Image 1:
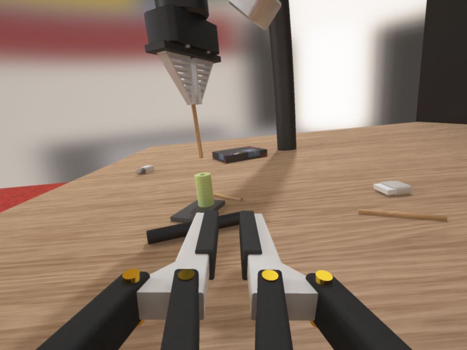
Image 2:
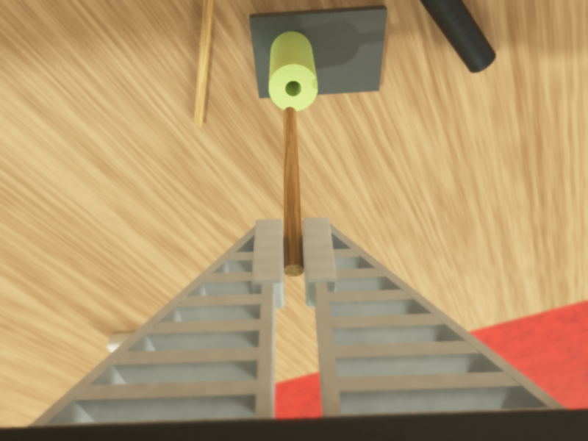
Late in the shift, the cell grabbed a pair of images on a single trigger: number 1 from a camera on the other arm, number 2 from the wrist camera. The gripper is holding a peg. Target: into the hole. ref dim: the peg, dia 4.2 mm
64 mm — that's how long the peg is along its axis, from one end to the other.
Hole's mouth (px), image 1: (202, 174)
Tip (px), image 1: (201, 158)
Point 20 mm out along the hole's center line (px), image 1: (200, 155)
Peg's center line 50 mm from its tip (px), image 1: (193, 109)
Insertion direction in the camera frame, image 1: [0.09, 0.96, 0.26]
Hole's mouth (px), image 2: (293, 88)
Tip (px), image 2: (289, 112)
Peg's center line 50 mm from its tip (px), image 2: (292, 223)
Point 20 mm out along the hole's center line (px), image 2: (294, 116)
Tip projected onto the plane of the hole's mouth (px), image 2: (289, 89)
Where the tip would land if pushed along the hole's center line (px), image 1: (203, 174)
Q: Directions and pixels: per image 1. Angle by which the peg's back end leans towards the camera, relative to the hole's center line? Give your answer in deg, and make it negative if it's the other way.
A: -1
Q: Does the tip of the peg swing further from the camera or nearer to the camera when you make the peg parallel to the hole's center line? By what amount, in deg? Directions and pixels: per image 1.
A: Further, 1°
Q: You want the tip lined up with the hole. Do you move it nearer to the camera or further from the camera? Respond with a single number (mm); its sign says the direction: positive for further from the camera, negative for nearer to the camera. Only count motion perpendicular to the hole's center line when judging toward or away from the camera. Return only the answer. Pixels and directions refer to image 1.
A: -1
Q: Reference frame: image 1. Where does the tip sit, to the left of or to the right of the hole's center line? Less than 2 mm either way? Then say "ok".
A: ok
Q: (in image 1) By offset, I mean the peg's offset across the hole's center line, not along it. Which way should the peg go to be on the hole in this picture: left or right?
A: left
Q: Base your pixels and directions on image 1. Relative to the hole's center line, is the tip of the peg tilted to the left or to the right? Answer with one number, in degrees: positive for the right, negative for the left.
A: 2
